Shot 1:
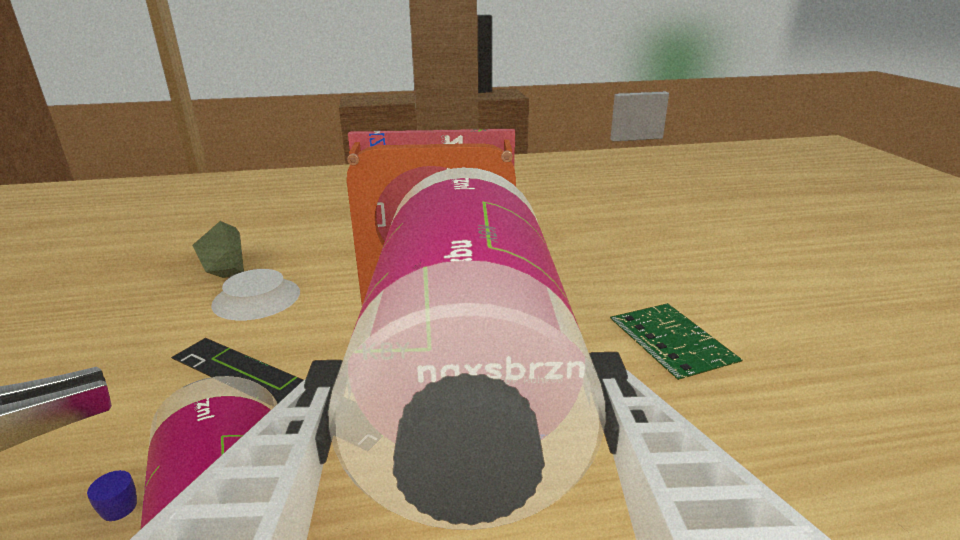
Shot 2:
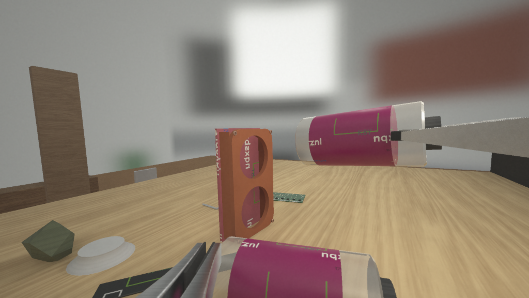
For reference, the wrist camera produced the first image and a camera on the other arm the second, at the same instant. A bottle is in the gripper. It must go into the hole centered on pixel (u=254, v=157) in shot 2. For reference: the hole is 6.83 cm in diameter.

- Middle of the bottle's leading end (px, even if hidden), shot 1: (465, 239)
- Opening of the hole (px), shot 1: (433, 222)
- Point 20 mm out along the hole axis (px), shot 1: (431, 236)
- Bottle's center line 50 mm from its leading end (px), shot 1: (465, 286)
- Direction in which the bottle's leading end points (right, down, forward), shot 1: [-0.03, -0.39, 0.92]
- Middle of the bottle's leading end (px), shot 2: (306, 141)
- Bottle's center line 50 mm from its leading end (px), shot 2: (342, 139)
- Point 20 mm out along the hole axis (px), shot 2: (265, 158)
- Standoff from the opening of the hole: 79 mm
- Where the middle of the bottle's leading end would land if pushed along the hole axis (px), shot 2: (261, 140)
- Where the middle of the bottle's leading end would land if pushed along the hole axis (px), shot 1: (463, 181)
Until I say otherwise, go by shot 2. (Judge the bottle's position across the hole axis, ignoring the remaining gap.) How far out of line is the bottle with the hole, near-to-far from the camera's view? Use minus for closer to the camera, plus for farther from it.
+15 mm
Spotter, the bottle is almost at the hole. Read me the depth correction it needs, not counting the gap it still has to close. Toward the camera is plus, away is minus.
+15 mm
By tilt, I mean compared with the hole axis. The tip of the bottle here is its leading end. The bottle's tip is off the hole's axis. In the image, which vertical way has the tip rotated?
Down
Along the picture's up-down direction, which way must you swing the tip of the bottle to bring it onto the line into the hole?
Upward
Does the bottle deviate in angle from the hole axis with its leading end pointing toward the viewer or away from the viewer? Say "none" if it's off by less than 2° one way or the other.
none
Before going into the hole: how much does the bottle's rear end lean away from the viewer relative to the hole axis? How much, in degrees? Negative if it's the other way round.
-1
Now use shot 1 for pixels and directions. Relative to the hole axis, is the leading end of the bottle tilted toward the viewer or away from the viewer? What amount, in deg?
Away, 5°
